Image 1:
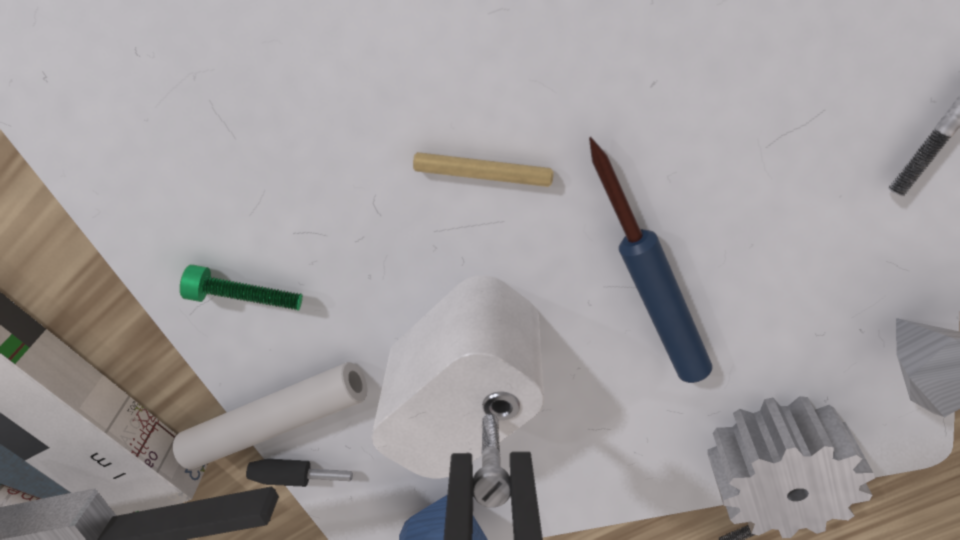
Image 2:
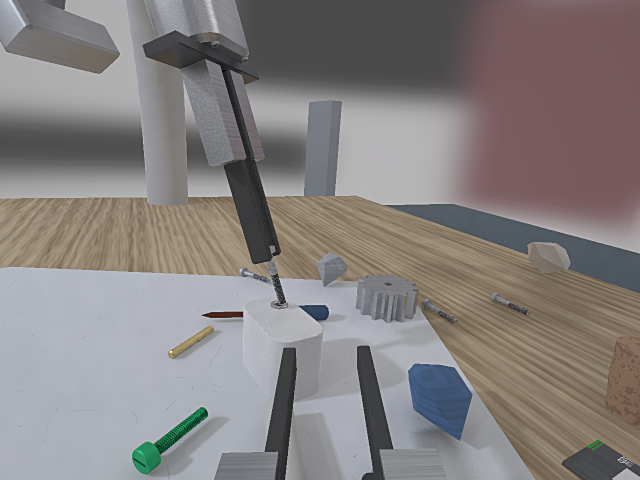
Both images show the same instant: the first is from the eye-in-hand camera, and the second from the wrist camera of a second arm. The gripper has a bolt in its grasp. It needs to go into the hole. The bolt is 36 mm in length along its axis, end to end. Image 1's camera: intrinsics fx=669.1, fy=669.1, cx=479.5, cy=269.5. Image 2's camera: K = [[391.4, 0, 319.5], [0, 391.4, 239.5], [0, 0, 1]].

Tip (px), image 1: [490, 420]
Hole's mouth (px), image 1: [501, 408]
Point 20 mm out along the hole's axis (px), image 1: [500, 463]
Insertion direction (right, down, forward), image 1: [0.03, -0.57, 0.82]
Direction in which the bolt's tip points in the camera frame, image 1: [0.00, -0.25, 0.97]
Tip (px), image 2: [282, 303]
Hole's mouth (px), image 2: [279, 303]
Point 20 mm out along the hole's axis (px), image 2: [280, 273]
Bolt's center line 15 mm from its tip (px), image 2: [275, 280]
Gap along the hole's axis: 1.9 mm
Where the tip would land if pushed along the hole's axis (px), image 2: [282, 306]
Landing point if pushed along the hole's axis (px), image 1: [490, 416]
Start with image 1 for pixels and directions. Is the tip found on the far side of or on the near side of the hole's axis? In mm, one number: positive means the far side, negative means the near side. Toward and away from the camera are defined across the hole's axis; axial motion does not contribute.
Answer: 3.4
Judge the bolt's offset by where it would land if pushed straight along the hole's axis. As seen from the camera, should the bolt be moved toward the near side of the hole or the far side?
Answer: near
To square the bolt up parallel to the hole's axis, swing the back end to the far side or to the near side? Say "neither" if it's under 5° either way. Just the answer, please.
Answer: Far side
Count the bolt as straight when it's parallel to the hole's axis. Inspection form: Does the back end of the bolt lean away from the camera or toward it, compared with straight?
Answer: The back end leans 20.1° toward the camera.
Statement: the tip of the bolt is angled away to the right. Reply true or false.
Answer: false
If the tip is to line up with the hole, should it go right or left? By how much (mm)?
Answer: 3.1 mm right
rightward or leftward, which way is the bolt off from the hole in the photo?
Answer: leftward
